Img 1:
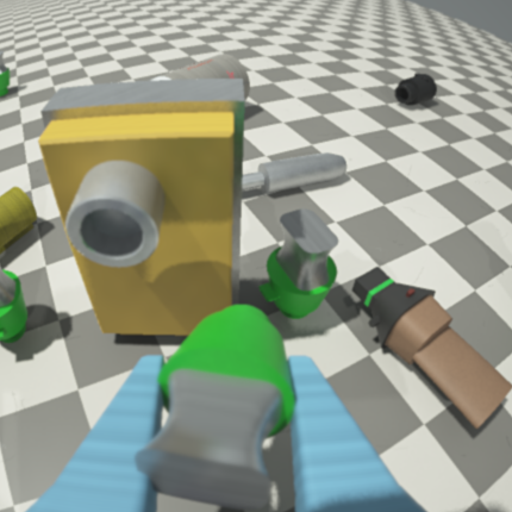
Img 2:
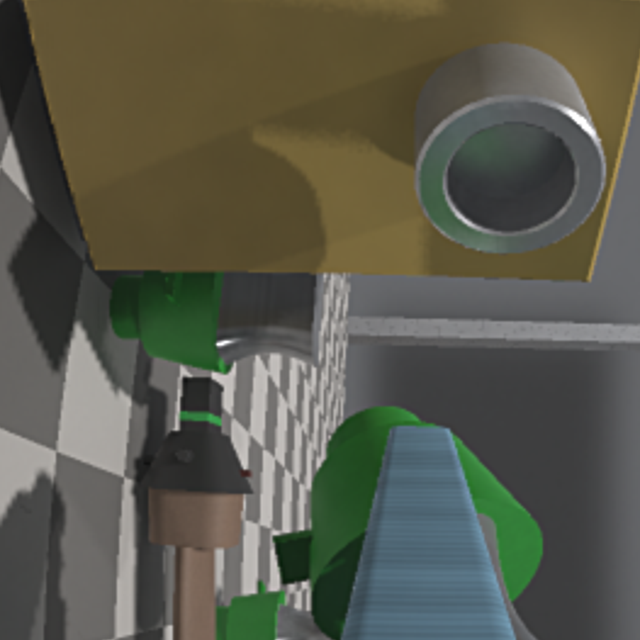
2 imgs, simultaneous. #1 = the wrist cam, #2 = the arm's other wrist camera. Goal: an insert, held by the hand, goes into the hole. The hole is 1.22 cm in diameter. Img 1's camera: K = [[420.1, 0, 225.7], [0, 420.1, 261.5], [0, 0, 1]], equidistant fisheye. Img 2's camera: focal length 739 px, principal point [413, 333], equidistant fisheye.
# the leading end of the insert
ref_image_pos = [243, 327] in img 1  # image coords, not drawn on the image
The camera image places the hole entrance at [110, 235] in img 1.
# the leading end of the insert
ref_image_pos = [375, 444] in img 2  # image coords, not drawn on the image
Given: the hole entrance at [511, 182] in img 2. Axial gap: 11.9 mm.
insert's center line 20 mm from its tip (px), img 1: [222, 408]
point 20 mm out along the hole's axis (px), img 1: [87, 322]
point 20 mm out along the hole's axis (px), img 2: [539, 338]
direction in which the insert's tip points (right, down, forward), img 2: [-0.29, -0.55, 0.79]
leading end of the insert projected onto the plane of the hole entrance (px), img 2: [378, 359]
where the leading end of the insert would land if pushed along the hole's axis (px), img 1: [242, 279]
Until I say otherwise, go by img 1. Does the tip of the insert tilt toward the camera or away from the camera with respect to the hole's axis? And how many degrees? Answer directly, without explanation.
away, 15°
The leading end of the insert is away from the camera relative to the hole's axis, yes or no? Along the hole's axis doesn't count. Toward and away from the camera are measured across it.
yes
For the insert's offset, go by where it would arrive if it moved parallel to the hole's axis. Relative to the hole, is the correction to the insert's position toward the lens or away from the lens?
Toward the lens
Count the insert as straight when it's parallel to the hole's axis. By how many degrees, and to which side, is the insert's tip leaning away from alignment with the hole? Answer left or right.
14 degrees, right
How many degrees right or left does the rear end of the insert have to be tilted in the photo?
14° right.
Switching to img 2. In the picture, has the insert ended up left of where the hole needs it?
Yes
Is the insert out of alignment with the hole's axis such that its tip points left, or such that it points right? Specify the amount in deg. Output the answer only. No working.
left, 17°
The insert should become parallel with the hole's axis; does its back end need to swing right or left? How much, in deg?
left, 17°
